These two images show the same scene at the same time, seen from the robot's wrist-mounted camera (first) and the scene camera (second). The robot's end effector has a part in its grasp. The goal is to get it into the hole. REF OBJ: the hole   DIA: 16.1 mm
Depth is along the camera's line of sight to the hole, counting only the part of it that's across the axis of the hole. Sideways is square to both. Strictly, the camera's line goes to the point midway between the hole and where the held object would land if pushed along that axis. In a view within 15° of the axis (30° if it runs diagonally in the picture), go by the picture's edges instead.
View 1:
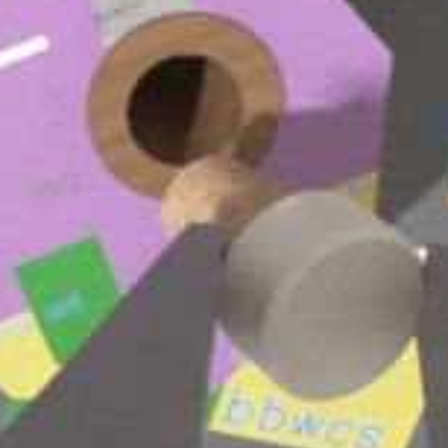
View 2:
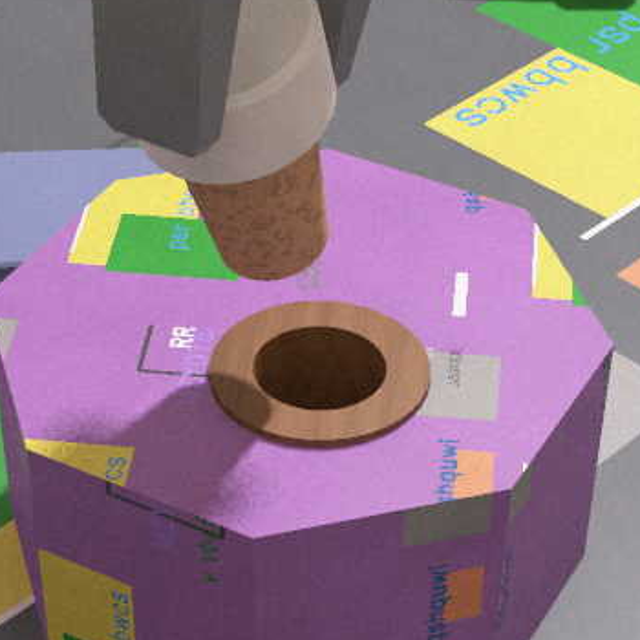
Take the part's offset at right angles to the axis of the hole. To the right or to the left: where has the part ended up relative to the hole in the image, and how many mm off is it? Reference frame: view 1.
To the left, 3 mm

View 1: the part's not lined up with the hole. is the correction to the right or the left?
to the right

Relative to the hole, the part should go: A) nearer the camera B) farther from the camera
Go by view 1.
A

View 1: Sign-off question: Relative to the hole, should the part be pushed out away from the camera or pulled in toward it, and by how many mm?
In toward the camera, 6 mm

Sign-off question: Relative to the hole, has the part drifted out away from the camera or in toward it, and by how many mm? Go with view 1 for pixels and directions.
Out away from the camera, 6 mm

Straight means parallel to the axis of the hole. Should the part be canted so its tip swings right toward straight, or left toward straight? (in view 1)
Right

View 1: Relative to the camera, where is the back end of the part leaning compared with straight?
Away from the camera
